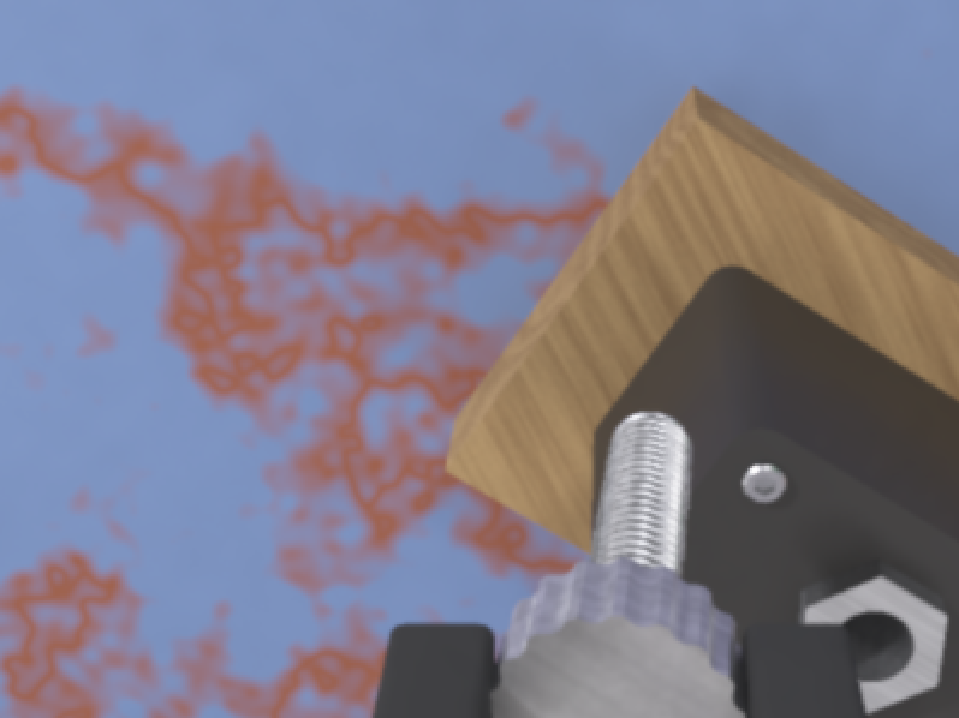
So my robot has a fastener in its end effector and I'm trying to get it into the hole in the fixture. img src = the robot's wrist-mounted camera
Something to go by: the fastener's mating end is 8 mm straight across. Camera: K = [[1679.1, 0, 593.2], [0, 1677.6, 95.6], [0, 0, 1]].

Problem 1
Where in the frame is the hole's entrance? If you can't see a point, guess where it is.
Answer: (872, 646)
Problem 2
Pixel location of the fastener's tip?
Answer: (651, 447)
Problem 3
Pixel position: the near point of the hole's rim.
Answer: (867, 611)
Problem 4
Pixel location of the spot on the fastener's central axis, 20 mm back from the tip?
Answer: (636, 565)
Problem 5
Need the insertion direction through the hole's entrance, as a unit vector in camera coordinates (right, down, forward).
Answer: [0.01, -0.30, 0.95]
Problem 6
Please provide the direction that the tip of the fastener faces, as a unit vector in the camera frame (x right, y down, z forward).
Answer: [0.10, -0.31, 0.95]
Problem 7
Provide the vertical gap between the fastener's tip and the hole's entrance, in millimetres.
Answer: 14
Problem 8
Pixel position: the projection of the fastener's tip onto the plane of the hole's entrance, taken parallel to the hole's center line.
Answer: (648, 381)
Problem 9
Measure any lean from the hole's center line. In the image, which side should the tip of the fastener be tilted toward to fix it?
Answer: Left
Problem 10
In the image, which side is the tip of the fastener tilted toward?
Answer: Right
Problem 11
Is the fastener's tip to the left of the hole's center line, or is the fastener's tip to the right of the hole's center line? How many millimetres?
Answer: 19 mm left
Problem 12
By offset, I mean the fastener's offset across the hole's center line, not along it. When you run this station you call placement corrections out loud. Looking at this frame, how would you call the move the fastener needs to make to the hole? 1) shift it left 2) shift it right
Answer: 2
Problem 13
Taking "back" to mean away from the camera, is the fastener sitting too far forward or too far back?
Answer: too far forward
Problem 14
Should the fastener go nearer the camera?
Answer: No
